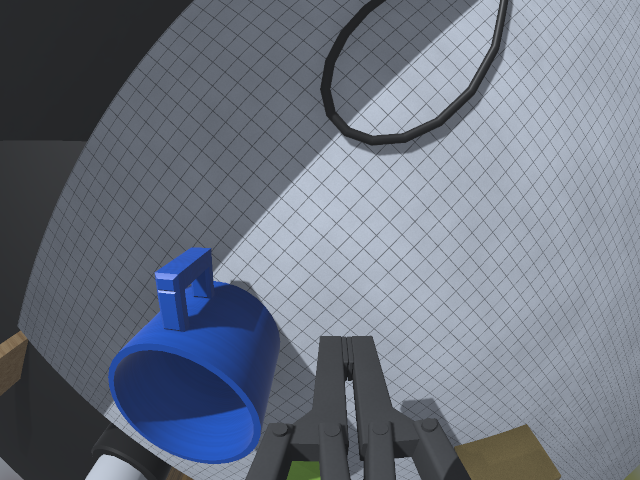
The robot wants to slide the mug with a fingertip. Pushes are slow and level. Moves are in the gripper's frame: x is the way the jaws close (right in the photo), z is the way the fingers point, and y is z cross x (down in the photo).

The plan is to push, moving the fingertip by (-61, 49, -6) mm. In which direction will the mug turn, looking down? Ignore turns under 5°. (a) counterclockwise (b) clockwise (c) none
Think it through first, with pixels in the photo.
The push goes from (345, 346) to (223, 417).
In the photo, it goes mostly left.
The center of mass is at (205, 355). Projected to the push's height, it's at (184, 390).
The push's line passes below the center of mass.
Pushing left, below the center of mass, turns it clockwise.
Answer: b
